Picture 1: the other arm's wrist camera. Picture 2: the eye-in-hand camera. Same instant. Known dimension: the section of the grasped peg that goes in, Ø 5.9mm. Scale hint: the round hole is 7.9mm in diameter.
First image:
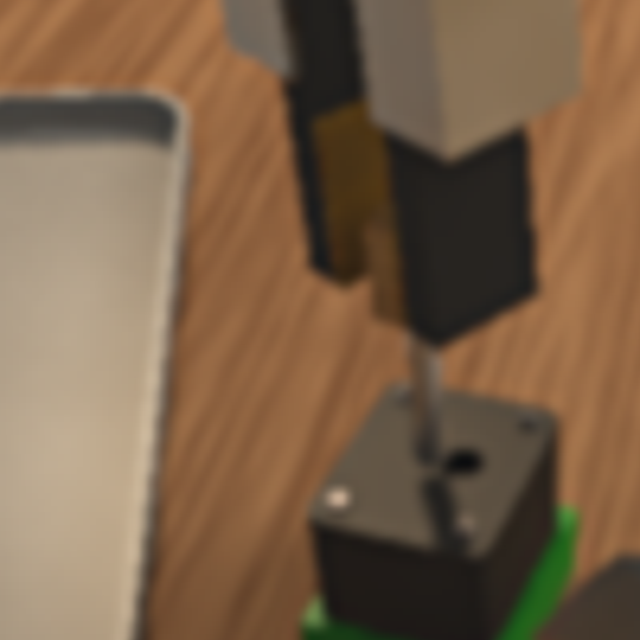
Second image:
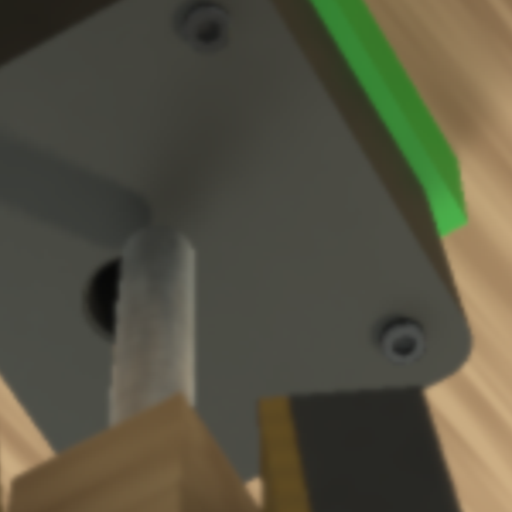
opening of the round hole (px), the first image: (462, 462)
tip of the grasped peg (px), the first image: (429, 455)
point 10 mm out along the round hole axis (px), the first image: (459, 422)
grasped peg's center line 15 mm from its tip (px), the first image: (426, 395)
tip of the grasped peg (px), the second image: (157, 257)
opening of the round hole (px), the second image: (133, 300)
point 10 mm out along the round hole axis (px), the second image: (134, 361)
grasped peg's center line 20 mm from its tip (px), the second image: (152, 384)
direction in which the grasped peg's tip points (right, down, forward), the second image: [-0.02, -0.32, 0.95]
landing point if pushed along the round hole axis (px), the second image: (157, 236)
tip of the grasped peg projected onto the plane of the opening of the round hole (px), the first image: (431, 471)

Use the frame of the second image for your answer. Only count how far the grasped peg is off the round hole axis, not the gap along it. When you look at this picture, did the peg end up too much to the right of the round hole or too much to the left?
right

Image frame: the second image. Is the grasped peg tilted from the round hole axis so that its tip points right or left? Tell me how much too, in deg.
2.0° right

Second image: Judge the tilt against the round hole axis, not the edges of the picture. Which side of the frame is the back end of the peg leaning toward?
Left

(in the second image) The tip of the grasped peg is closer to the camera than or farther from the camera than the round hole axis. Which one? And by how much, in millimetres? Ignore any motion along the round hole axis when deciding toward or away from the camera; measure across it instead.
6.0 mm closer

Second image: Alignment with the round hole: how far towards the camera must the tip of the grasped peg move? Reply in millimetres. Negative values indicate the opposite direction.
-6.0
